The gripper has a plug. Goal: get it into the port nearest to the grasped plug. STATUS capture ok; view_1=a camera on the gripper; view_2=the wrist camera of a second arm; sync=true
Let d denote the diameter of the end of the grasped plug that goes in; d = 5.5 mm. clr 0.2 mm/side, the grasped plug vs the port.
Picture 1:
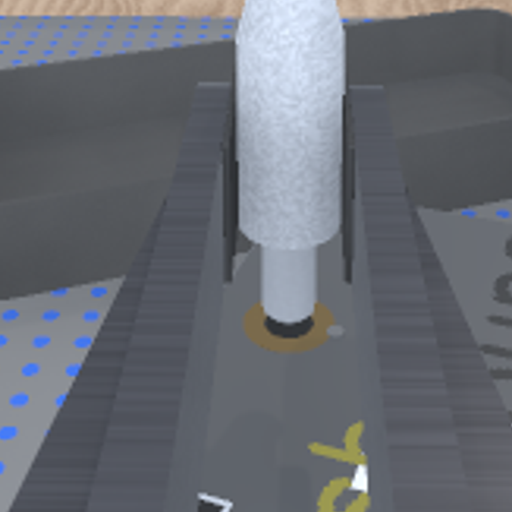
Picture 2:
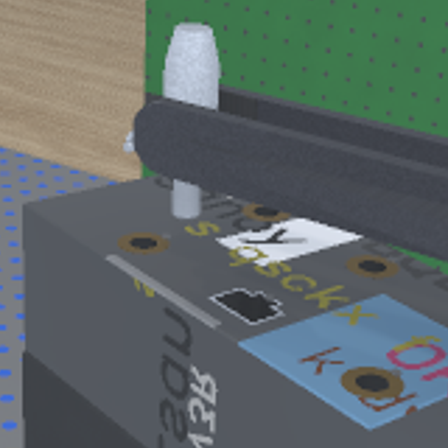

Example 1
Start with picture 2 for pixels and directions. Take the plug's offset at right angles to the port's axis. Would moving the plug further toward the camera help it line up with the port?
No
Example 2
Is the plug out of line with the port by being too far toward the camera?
Yes
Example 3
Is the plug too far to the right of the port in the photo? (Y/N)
Y
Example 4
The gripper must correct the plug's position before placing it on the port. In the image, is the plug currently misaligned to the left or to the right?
To the right
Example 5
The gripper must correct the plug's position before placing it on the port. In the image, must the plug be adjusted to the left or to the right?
To the left
